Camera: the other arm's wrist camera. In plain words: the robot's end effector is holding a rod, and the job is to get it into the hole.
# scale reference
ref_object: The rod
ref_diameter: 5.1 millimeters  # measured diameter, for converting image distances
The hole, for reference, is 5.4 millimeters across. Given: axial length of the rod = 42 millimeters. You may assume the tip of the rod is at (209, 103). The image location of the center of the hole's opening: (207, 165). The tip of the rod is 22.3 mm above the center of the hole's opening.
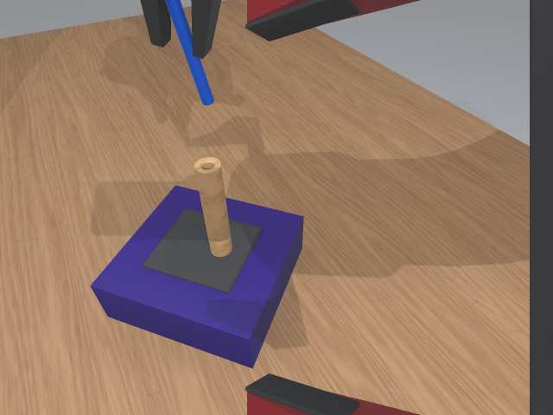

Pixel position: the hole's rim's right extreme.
(213, 164)

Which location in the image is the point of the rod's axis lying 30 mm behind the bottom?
(181, 26)

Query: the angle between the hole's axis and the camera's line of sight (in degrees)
54 degrees

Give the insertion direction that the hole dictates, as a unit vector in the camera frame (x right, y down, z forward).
[0.01, 0.73, 0.69]

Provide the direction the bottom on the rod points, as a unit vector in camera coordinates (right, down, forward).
[0.23, 0.79, 0.57]

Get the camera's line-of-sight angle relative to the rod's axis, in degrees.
72 degrees

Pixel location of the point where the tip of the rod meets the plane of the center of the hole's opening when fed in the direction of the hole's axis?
(215, 148)

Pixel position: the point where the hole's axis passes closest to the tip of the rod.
(199, 118)

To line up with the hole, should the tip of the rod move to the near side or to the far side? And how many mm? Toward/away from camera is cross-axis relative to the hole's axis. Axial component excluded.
near side, 11.3 mm

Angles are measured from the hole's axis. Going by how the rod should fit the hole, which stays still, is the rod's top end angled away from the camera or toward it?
The top end is angled 10 degrees away from the camera.

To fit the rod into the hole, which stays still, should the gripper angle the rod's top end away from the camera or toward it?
Angle the top end 10 degrees toward the camera.

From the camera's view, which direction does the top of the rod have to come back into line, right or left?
Right

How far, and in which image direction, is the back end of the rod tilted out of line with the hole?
11° to the left
